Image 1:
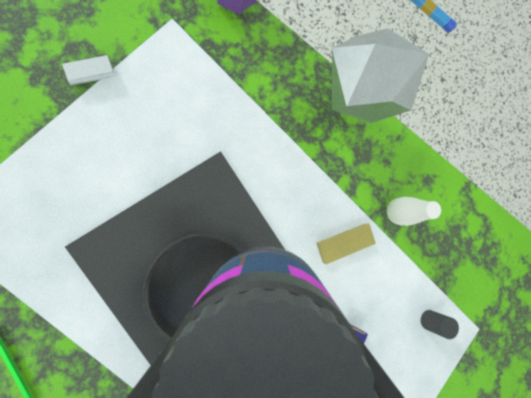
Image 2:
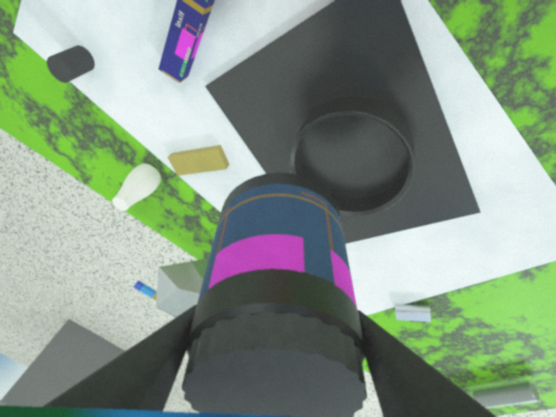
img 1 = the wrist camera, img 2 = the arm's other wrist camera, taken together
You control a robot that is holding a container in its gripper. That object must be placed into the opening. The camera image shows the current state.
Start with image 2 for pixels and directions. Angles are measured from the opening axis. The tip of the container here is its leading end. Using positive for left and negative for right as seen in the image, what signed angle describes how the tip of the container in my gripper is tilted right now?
13.7°
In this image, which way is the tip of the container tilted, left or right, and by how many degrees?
Left, 13.7 degrees
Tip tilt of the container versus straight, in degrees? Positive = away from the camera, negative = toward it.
+5.8°
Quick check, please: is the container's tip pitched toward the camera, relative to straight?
No
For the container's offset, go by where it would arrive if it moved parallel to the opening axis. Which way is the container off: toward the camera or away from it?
Away from the camera, 7 mm.
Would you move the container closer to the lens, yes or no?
Yes
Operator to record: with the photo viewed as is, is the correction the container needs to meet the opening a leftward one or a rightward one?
Rightward
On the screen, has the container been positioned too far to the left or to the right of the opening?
It has been positioned too far to the left.
